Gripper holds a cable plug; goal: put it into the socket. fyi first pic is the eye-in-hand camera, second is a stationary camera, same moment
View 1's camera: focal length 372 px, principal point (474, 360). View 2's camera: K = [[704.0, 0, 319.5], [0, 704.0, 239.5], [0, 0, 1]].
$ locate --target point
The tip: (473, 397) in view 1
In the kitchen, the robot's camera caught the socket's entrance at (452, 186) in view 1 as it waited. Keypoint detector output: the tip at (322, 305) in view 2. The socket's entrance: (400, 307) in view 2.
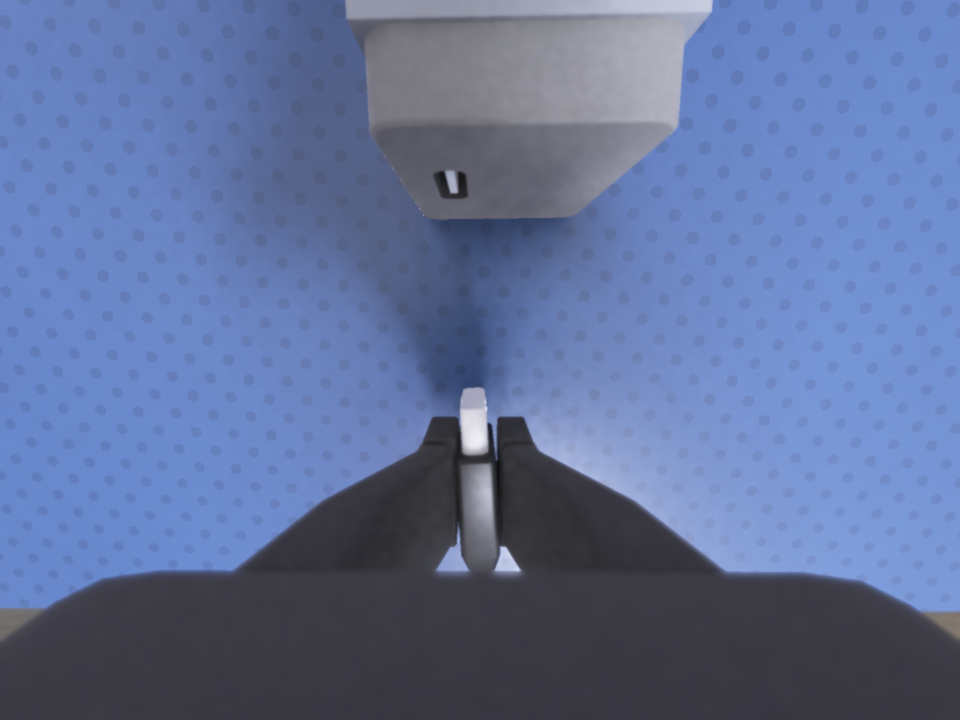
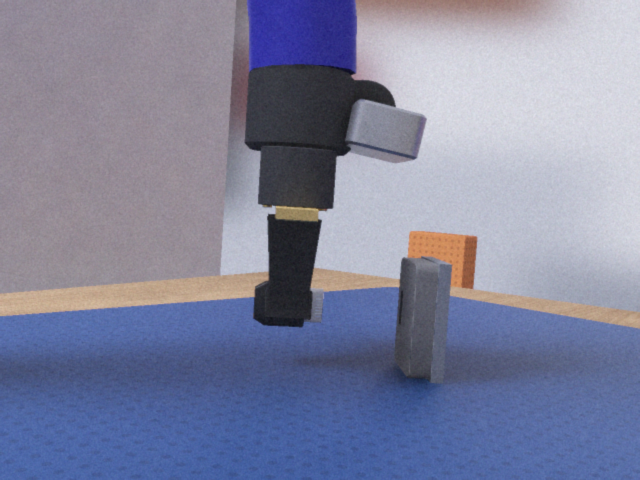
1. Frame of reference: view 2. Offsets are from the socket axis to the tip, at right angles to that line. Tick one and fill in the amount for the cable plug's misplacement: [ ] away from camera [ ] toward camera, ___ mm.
Toward camera, 3.6 mm
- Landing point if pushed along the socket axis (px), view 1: (470, 187)
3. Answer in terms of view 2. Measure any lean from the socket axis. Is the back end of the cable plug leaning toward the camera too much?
Yes
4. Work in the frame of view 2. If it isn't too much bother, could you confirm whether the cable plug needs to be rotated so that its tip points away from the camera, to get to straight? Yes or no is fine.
No
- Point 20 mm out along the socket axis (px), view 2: (365, 305)
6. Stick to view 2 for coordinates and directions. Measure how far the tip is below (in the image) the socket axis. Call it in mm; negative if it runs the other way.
1.4
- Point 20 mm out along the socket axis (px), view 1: (454, 286)
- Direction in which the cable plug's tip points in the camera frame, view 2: [0.99, 0.06, 0.12]
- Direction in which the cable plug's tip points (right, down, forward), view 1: [-0.05, -0.99, -0.16]
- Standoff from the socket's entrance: 44.8 mm
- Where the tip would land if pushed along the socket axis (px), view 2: (402, 310)
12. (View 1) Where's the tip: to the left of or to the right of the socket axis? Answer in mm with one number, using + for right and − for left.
3.8
